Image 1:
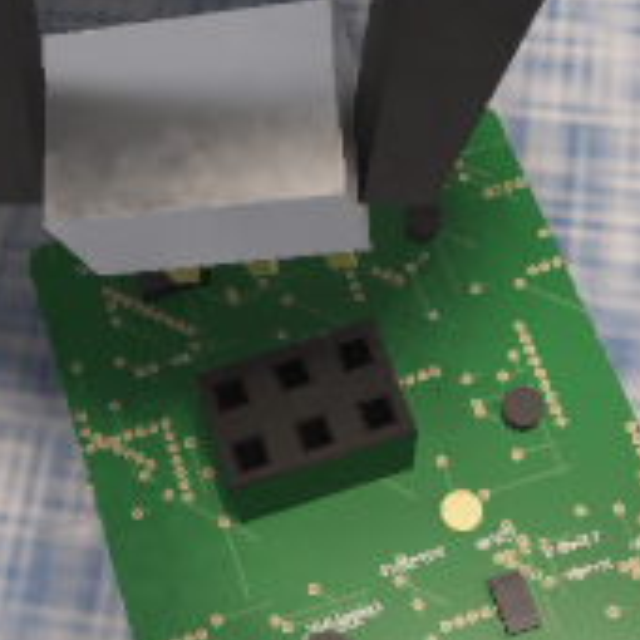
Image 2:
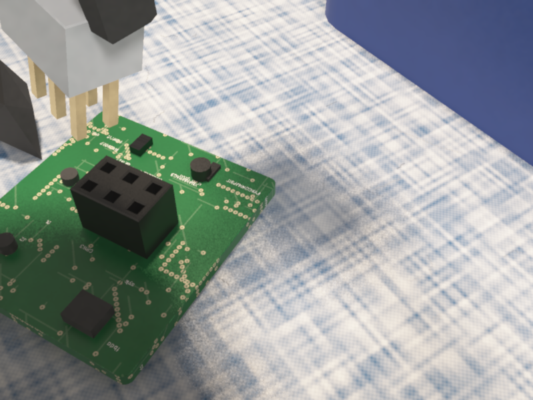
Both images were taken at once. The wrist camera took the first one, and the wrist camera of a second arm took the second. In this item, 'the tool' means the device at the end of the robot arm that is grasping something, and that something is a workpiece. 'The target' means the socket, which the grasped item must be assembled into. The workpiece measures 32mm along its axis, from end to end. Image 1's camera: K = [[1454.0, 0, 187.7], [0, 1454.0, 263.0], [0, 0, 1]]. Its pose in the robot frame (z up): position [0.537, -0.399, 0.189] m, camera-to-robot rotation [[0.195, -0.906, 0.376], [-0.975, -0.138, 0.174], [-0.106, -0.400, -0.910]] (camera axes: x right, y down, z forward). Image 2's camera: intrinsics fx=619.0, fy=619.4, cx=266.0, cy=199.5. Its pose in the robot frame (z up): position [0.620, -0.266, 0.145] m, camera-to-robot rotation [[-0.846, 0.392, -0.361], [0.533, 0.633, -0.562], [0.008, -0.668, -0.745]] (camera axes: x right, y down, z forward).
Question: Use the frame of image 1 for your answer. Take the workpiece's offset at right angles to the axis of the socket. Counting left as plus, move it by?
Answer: -2.1 mm
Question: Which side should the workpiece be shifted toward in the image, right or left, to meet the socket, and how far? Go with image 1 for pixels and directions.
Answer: Right, 2.1 mm
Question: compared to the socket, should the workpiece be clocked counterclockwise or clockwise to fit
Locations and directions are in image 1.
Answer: counterclockwise
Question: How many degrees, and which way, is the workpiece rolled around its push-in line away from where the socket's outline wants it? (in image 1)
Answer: 17° clockwise.
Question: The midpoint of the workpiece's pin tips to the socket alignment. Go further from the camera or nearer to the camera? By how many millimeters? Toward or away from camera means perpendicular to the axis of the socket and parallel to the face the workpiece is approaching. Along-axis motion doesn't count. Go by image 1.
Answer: nearer, 8.1 mm
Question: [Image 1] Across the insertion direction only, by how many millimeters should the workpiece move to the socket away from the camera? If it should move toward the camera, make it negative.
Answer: -8.1 mm
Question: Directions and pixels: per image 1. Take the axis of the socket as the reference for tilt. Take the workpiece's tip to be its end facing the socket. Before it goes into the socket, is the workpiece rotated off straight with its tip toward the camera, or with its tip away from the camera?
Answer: It's rotated with its tip away from the camera.
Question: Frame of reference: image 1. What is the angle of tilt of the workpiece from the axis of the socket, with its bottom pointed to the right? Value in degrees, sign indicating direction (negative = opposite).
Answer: 9
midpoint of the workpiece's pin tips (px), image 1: (262, 226)
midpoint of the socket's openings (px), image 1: (303, 401)
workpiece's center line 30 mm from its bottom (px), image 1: (192, 118)
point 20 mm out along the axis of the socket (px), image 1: (297, 343)
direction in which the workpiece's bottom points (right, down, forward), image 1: [0.24, 0.27, 0.93]
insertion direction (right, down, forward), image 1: [0.11, 0.40, 0.91]
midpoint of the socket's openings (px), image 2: (121, 185)
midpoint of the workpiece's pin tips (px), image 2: (74, 108)
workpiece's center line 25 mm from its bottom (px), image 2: (69, 12)
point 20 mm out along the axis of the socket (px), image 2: (108, 131)
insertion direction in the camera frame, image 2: [-0.01, 0.67, 0.74]
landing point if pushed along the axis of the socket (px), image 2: (102, 206)
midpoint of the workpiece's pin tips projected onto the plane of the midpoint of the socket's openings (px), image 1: (278, 341)
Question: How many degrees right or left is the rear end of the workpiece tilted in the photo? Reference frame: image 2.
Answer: 10° right.
